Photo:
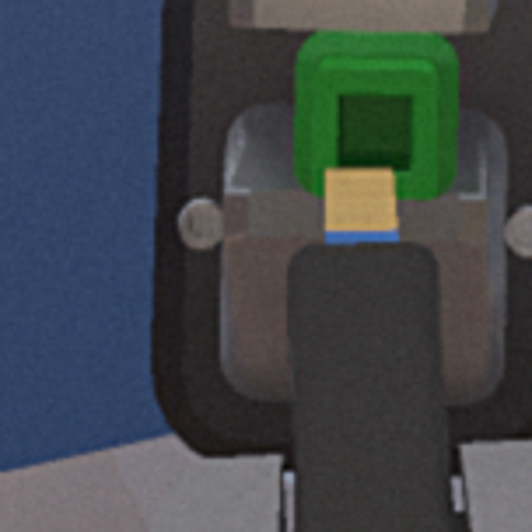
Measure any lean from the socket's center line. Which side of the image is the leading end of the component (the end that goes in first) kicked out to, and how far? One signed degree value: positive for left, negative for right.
2°
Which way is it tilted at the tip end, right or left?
left
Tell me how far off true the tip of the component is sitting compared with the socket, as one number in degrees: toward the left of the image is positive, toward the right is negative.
2°
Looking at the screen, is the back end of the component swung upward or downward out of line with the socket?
downward
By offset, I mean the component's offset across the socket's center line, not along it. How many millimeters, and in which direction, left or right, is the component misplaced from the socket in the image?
0.8 mm, left
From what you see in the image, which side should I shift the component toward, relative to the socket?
The right
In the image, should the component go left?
No
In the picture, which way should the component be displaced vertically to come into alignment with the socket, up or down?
Up
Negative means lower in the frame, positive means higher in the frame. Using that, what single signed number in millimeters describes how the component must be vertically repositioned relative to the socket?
+2.9 mm
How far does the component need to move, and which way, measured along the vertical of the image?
2.9 mm toward the top
